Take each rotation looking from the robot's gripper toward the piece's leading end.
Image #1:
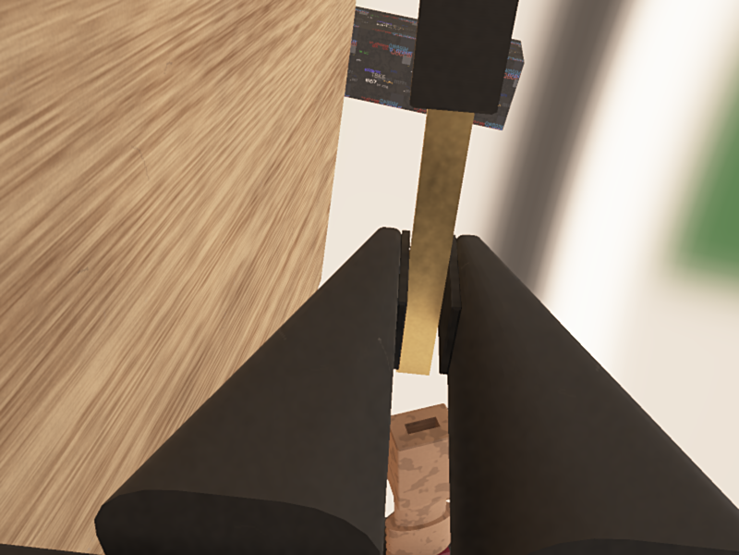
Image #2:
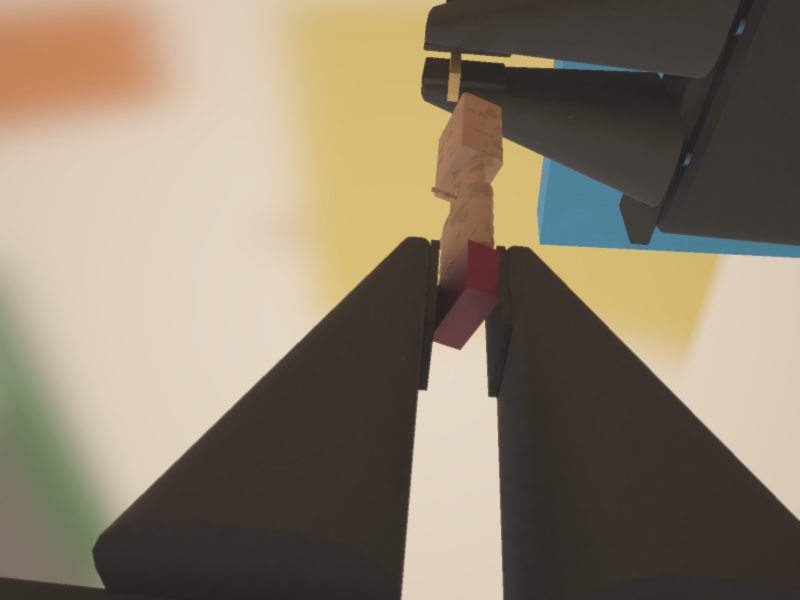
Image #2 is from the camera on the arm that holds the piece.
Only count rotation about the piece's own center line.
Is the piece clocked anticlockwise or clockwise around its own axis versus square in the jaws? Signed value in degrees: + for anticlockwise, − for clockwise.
-19
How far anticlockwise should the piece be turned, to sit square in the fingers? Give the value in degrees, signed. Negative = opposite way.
19
